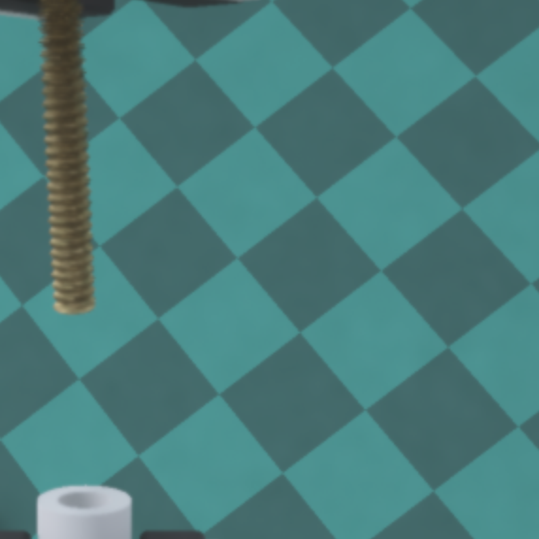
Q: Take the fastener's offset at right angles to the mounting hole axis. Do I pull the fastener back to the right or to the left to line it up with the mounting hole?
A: right
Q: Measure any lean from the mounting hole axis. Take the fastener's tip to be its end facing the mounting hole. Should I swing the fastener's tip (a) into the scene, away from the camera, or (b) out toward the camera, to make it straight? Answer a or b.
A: b
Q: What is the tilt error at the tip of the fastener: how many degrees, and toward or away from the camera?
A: 10.3° away from the camera
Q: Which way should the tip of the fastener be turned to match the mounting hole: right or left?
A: Left
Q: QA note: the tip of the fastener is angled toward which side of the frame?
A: Right
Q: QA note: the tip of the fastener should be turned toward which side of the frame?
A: Left
